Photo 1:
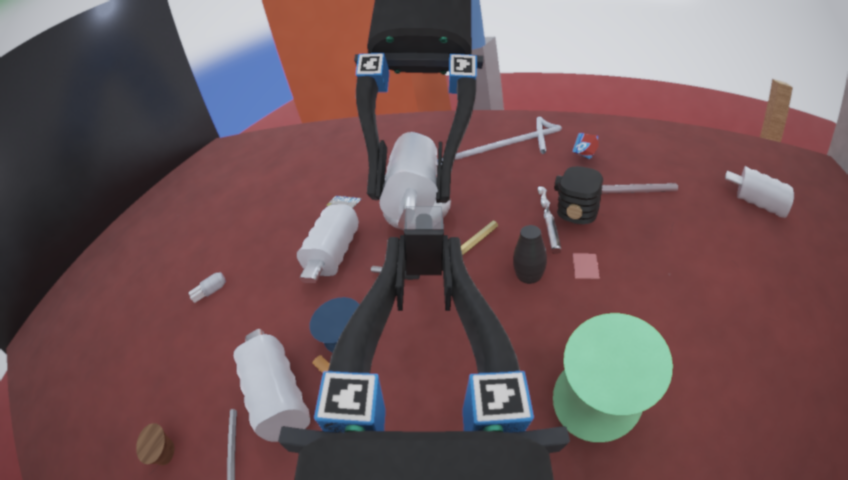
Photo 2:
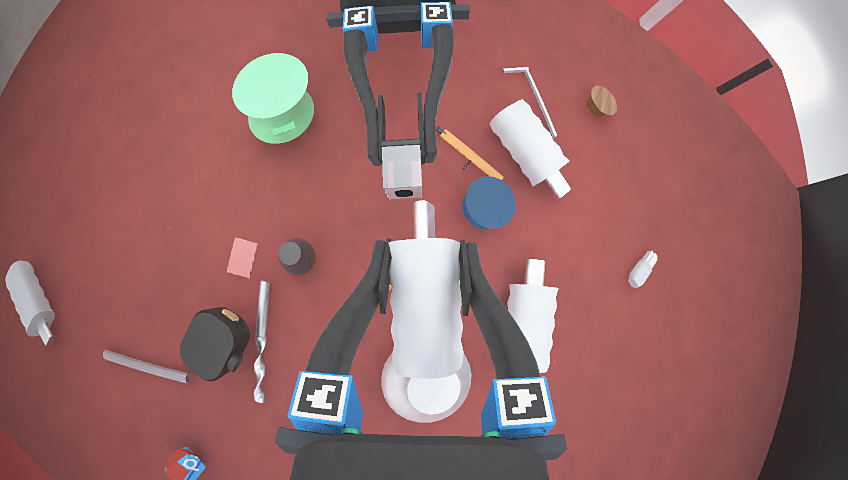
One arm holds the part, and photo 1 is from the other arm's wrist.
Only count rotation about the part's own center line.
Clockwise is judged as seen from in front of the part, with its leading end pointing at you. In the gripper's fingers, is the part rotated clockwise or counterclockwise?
clockwise
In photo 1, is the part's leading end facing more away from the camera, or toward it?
toward
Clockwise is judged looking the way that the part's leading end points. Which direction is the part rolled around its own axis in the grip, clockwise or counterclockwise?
counterclockwise
